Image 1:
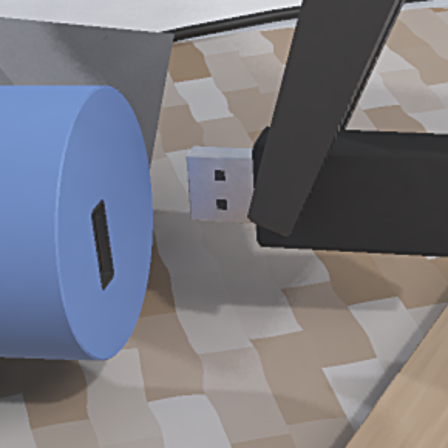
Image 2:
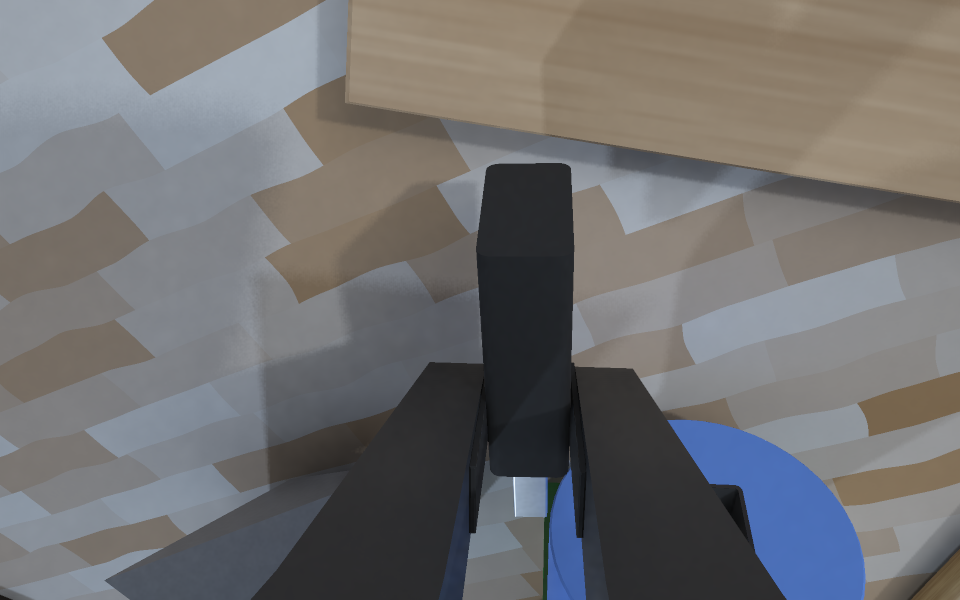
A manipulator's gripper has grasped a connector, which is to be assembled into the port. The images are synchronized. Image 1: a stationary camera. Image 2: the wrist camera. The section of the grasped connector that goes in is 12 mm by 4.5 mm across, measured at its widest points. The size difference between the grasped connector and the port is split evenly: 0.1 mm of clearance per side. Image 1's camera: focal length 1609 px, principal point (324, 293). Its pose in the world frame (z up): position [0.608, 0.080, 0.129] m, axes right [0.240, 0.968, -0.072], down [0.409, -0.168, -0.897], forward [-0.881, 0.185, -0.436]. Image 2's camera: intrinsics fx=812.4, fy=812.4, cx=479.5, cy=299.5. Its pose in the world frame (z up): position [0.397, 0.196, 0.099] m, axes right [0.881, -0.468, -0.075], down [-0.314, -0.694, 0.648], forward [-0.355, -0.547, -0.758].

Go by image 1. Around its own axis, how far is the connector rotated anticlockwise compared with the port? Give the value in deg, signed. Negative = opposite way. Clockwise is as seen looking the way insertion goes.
+1
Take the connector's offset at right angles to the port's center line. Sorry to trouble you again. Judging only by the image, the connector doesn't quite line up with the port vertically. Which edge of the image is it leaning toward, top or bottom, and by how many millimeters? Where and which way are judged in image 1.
Top, 10.2 mm
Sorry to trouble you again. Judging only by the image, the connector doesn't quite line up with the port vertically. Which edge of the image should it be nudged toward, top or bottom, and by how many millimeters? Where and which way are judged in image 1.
Bottom, 10.2 mm
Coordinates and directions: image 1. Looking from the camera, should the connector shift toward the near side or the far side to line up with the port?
Near side
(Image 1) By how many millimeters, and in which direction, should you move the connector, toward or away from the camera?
26.1 mm toward the camera
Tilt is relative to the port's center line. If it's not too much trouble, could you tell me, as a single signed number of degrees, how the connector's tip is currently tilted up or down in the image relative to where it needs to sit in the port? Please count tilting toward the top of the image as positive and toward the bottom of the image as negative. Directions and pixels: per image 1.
+2°
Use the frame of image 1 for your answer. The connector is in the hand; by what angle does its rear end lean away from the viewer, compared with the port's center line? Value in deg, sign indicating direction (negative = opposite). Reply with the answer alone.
+2
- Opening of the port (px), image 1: (102, 244)
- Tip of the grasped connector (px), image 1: (191, 183)
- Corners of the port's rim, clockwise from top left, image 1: (102, 202), (112, 273), (102, 287), (92, 214)
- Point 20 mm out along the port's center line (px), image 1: (226, 247)
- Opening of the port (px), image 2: (727, 523)
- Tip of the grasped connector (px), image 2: (531, 483)
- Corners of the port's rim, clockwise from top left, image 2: (705, 487), (737, 488), (752, 562), (717, 561)
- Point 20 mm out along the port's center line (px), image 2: (753, 431)
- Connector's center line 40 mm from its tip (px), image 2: (527, 248)
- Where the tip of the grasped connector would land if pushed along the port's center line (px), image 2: (531, 508)
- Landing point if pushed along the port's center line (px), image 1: (157, 182)
